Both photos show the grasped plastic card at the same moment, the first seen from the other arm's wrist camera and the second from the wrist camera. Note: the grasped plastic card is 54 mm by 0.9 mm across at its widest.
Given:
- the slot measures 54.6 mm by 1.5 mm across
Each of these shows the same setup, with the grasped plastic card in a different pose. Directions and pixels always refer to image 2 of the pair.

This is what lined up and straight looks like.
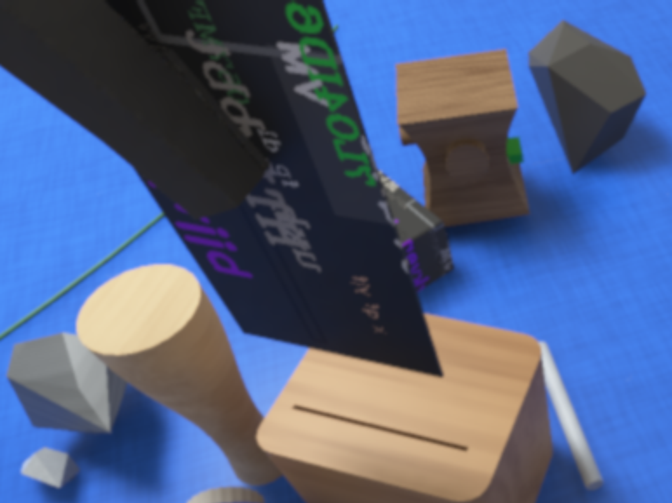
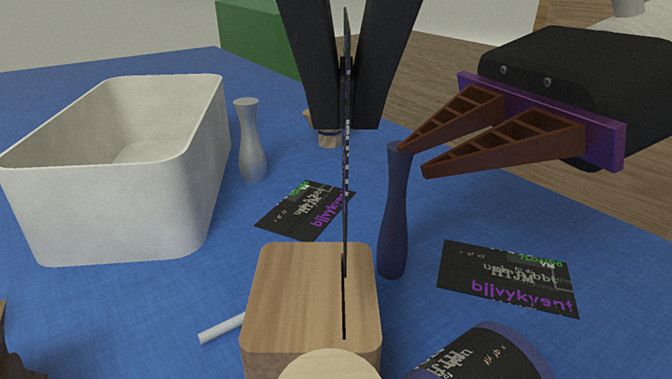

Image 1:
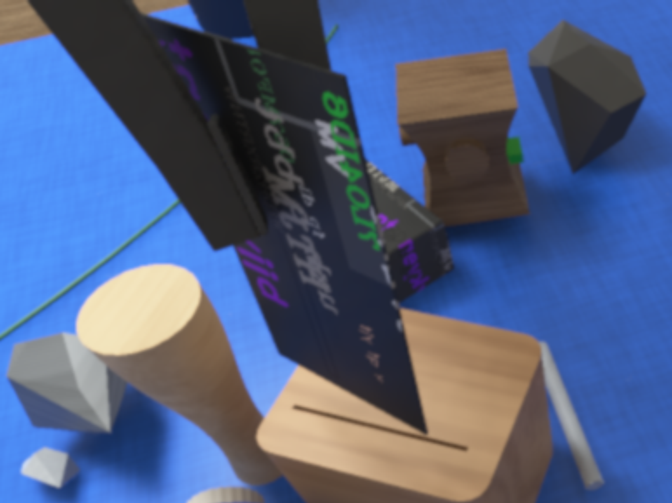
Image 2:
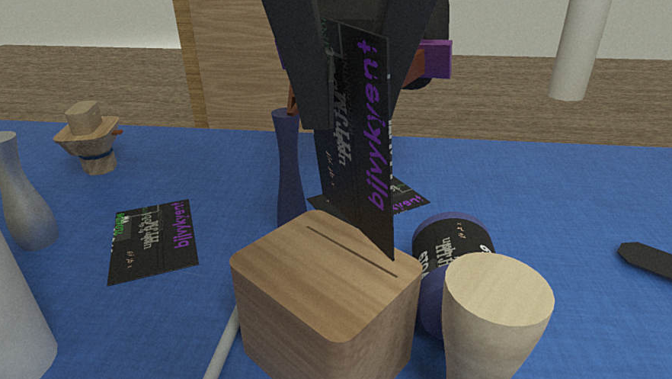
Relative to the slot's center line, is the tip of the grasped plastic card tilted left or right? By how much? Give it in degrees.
Right, 6°

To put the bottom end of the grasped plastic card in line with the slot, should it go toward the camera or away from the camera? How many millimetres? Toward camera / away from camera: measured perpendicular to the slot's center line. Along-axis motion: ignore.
Away, 2 mm

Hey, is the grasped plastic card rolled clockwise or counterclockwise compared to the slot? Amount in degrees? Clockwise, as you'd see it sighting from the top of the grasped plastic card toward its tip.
Clockwise, 16°

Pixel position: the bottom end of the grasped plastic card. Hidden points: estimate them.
(354, 224)

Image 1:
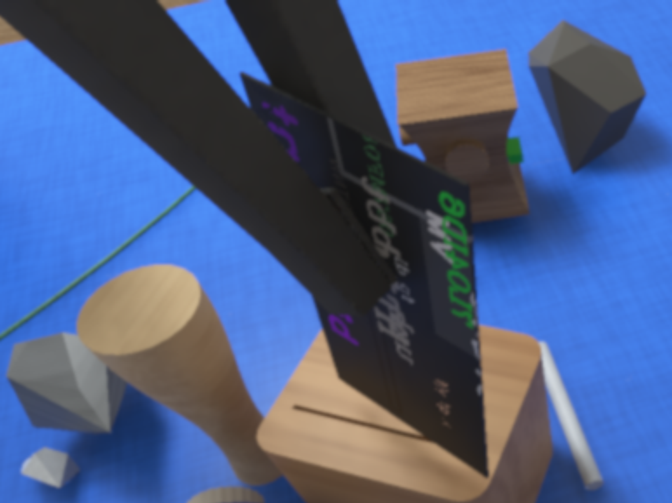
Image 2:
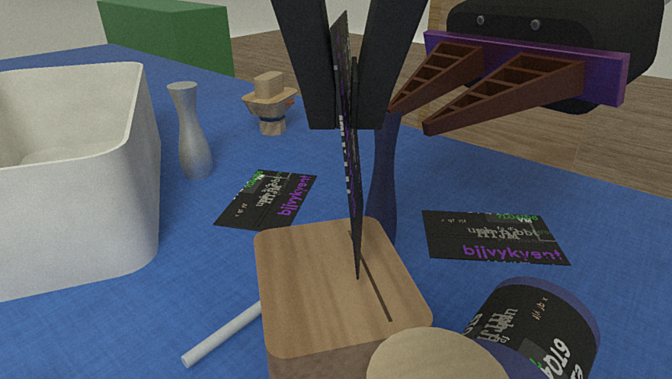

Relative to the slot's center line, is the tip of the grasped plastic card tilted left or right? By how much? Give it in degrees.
Right, 6°

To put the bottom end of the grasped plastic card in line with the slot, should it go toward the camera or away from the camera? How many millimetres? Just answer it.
Toward, 12 mm

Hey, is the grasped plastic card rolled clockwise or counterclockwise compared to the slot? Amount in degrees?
Clockwise, 19°

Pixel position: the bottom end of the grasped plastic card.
(360, 236)
